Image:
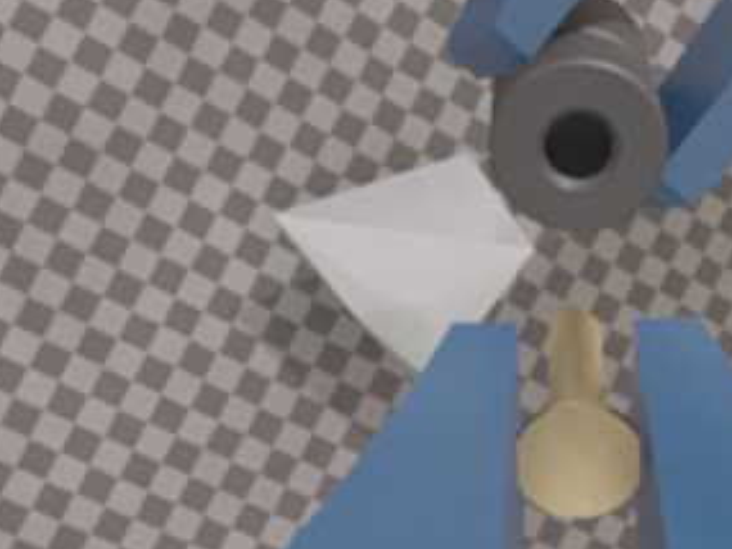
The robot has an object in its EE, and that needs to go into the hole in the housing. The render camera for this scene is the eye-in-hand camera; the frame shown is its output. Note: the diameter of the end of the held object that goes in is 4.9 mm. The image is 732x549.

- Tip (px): [573, 300]
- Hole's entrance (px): [578, 149]
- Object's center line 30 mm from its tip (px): [578, 455]
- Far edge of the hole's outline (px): [581, 182]
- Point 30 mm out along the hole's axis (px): [588, 257]
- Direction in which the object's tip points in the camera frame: [0.00, -0.50, 0.86]
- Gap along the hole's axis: 17.9 mm
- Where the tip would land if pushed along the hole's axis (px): [569, 234]
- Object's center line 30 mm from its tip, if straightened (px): [583, 449]
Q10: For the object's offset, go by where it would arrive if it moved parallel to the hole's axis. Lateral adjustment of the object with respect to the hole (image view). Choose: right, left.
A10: Right
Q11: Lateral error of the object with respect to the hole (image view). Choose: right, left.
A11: Left
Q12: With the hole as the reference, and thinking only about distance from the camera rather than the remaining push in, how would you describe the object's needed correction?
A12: Closer to the camera
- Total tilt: 1°
